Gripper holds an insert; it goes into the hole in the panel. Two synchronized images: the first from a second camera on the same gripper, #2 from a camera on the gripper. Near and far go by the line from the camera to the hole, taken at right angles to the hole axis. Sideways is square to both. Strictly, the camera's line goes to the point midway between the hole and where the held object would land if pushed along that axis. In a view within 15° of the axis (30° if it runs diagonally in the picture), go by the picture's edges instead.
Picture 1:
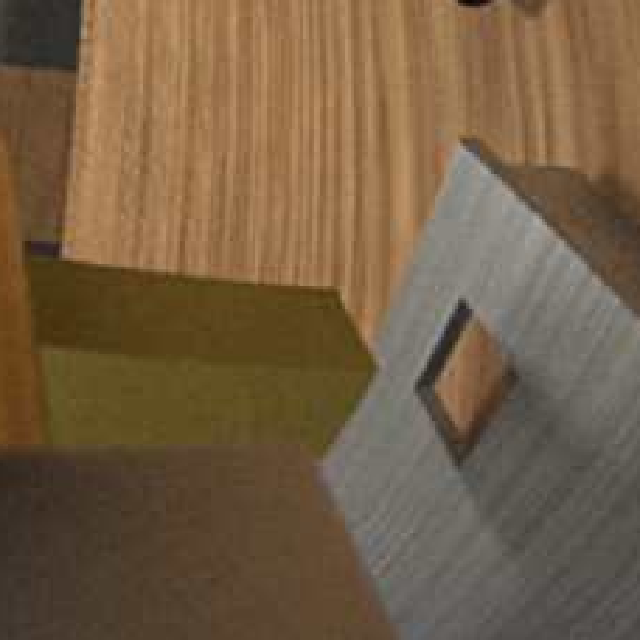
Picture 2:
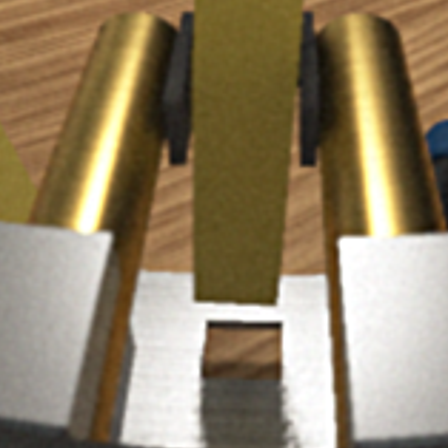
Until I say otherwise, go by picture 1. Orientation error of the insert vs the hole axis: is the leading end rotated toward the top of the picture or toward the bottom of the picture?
Down
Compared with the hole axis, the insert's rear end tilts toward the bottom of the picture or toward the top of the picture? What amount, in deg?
Up, 3°
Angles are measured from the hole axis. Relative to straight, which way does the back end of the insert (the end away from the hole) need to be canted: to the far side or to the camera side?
Far side
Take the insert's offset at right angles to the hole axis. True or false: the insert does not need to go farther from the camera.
True
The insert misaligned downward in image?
No
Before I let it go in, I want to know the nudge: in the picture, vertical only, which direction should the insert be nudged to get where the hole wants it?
Down
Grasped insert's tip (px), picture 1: (330, 374)
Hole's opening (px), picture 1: (462, 383)
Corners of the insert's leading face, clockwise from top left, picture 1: (335, 288), (379, 370), (321, 462), (289, 378)
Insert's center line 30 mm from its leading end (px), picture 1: (83, 356)
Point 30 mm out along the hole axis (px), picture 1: (242, 395)
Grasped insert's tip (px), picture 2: (237, 276)
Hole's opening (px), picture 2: (243, 348)
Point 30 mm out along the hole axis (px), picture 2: (237, 244)
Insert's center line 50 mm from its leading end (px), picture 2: (247, 46)
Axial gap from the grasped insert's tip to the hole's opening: 17.5 mm
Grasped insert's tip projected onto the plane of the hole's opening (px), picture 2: (240, 334)
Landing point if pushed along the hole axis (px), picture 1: (447, 367)
